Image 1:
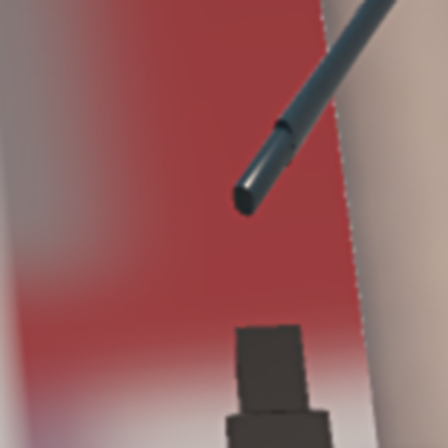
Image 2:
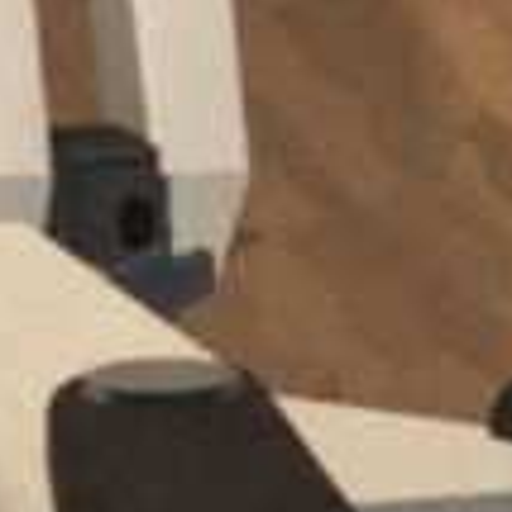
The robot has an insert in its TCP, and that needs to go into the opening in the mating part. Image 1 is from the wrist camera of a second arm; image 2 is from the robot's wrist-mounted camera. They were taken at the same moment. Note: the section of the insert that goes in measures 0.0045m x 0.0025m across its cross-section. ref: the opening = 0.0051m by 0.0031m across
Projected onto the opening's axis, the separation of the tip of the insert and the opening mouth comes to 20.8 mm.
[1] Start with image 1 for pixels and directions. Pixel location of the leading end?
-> (243, 201)

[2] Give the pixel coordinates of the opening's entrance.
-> (267, 352)

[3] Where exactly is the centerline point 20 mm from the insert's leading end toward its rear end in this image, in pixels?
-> (326, 80)

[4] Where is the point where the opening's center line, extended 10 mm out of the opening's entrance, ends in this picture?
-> (260, 273)

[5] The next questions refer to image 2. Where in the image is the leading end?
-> (201, 272)

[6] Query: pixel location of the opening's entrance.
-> (137, 223)

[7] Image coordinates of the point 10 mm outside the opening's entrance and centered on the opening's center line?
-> (161, 240)

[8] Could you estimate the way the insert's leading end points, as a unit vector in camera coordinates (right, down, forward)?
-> [0.42, -0.17, 0.89]

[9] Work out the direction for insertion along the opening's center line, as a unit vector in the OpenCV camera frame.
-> [-0.11, -0.19, 0.97]

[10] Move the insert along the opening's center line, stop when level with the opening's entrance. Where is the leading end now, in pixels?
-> (148, 234)

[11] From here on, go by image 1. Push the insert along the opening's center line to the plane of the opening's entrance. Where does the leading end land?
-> (257, 360)

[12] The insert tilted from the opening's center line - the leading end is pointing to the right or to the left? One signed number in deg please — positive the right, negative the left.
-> -31

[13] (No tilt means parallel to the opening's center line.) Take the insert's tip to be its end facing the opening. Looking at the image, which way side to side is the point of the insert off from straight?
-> Left

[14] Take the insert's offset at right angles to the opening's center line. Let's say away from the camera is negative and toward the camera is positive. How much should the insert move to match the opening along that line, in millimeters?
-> +1.0 mm

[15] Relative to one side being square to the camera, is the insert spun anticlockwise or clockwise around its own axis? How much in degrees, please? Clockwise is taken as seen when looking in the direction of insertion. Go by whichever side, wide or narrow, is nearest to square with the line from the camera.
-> 24 degrees clockwise
